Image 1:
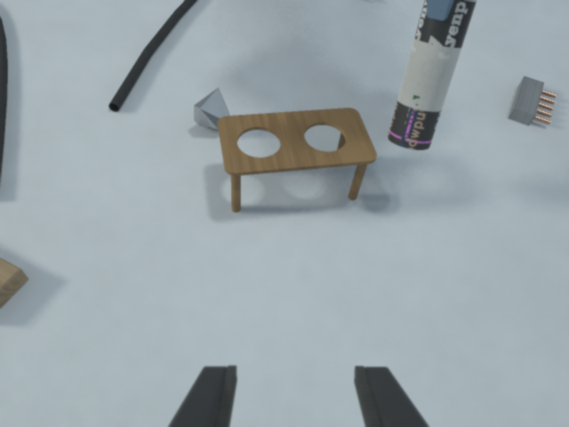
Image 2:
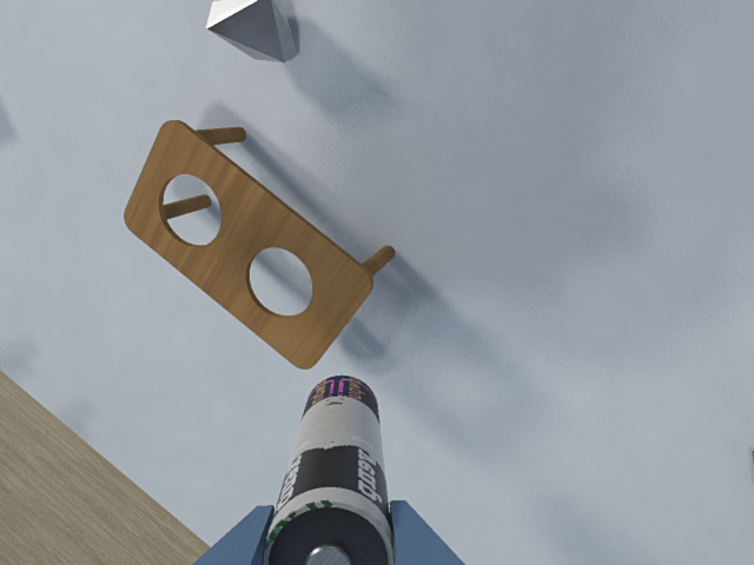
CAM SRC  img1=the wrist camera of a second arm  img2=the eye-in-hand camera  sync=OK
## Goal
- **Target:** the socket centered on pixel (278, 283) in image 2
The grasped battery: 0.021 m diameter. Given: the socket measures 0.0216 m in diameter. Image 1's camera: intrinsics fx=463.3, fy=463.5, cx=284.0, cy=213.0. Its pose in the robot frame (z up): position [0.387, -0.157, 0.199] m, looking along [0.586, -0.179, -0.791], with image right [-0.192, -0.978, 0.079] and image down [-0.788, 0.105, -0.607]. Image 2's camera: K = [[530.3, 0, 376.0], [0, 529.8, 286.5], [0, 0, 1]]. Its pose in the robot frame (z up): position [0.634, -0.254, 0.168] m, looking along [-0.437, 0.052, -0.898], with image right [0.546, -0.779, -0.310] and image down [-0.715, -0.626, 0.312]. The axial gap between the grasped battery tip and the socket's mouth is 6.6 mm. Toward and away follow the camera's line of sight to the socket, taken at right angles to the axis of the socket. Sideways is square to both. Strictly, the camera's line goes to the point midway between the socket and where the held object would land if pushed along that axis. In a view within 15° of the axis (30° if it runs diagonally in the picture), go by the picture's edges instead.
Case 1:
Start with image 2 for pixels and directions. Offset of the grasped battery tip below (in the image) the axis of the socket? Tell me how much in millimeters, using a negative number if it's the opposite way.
39.1
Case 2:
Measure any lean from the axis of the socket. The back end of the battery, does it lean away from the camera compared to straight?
No
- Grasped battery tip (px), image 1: [408, 142]
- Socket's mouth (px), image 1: [325, 136]
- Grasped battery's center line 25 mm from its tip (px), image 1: [423, 92]
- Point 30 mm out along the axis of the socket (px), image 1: [335, 87]
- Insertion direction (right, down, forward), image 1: [-0.08, 0.61, 0.79]
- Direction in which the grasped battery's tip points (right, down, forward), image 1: [-0.15, 0.86, 0.48]
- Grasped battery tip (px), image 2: [342, 410]
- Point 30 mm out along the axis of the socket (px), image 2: [218, 321]
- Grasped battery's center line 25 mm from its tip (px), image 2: [338, 445]
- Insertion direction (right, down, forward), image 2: [0.31, -0.31, 0.90]
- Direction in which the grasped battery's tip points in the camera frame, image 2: [-0.03, -0.12, 0.99]
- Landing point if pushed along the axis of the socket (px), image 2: [350, 398]
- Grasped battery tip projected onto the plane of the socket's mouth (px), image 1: [404, 152]
